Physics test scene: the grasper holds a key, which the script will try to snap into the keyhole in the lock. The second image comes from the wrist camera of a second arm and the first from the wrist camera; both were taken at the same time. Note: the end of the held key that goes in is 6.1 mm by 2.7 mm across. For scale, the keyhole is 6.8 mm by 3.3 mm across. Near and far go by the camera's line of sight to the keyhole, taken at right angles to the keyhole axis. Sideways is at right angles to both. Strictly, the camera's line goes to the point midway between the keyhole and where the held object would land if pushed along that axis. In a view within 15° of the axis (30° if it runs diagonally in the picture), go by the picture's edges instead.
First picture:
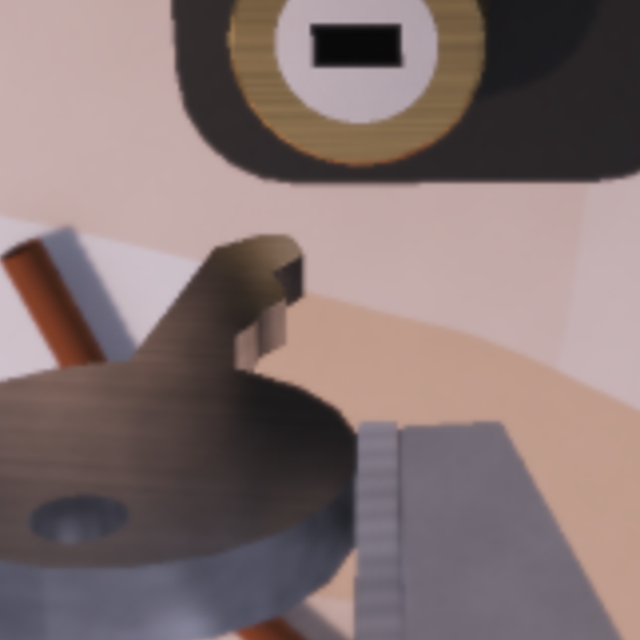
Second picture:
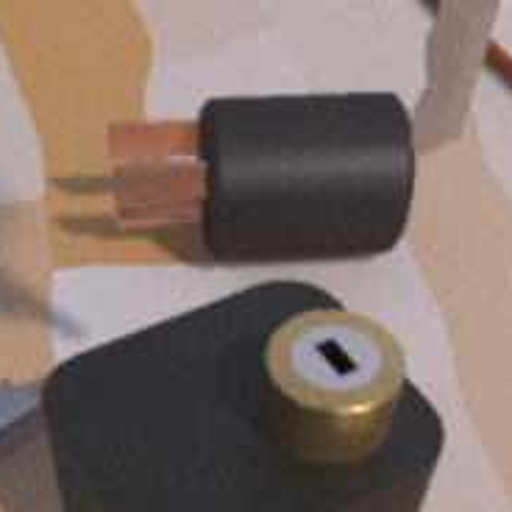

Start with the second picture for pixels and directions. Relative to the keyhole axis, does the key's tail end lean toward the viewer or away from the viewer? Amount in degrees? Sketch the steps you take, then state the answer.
If it were straight, the key would be seen about 58° from end-on
It's seen about 53° from end-on
Its tail end leans 58 - 53 = 5° toward the viewer, so its tip points away from the viewer
Answer: 5 degrees toward

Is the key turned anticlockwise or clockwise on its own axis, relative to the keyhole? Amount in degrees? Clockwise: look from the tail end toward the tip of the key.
3 degrees clockwise

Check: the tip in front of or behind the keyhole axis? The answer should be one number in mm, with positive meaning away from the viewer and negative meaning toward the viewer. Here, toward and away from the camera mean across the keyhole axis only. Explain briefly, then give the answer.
The second picture: tip at (427, 147), keyhole at (336, 357)
The first picture: tip at (276, 255), keyhole at (356, 45)
Let g be the gap along the axis, d the offset away from the second picture's camera, and s the offset to the right in the second picture
s ≈ 5.5 mm
In the second picture it looks 22.5 mm out along the axis: 0.73 g + 0.68 d - 0.02 s = 22.5
In the first picture it looks -0.5 mm across the axis (right is positive): 0.92 d - 0.39 s = -0.5
Solving: g = 29.3 mm, d = 1.8 mm
Answer: 1.8

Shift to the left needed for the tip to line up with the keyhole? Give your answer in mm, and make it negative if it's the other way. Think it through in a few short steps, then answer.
Tip at (427, 147), keyhole at (336, 357)
Gap along the axis ≈ 29.3 mm
Pushed straight in, it lands at (378, 355)
Its miss has a component of 40.9 px to the right
Scale that way ≈ 7.37 px/mm
Offset = 40.9 / 7.37 = 5.5 mm
Answer: 5.5

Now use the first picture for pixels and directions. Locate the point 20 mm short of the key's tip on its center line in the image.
(192, 386)

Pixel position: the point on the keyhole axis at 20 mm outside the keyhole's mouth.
(329, 126)

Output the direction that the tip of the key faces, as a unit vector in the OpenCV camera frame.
[0.05, -0.29, 0.96]

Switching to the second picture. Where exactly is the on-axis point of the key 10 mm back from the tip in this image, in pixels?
(451, 54)

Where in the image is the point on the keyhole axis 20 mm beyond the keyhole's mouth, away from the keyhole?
(360, 225)

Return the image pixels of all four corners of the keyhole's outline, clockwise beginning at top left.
(312, 345), (332, 337), (360, 369), (339, 377)

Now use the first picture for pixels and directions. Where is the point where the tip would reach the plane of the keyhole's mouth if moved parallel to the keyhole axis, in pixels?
(326, 113)
